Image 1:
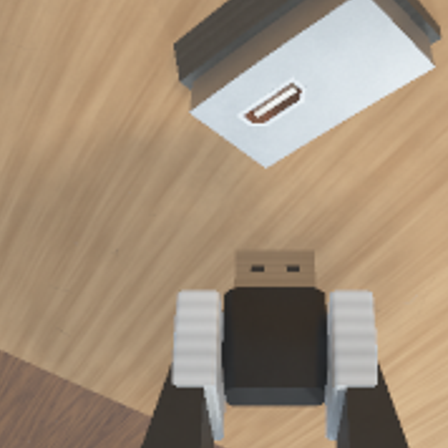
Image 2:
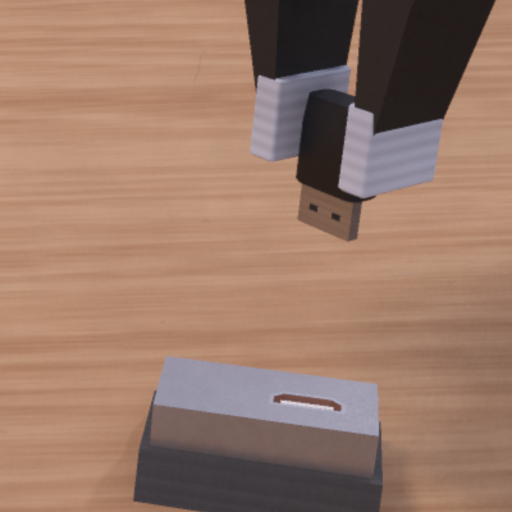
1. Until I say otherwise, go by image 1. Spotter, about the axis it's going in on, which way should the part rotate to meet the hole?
Counterclockwise
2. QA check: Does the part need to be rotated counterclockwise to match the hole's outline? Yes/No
Yes
